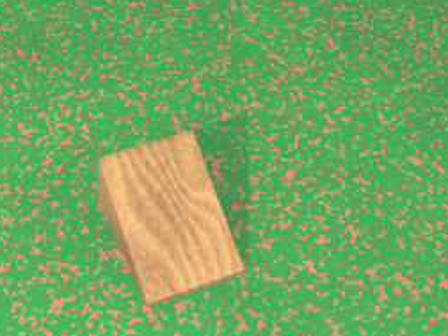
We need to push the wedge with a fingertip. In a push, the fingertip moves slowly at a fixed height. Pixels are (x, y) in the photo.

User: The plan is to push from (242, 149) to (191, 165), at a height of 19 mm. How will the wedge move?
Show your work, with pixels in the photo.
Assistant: In the photo, it goes mostly left.
The center of mass is at (162, 209). Projected to the push's height, it's at (164, 192).
The push's line passes above the center of mass.
Pushing left, above the center of mass, turns it counterclockwise.
Answer: It slides, and turns counterclockwise by about 10° (seen from above).
